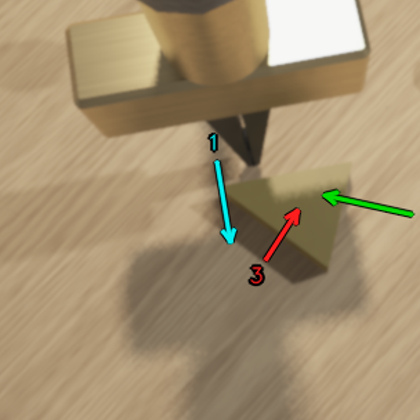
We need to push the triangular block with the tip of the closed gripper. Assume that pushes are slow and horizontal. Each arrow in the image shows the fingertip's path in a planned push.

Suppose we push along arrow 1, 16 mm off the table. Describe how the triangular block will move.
It slides, and turns counterclockwise by about 40° (seen from above).
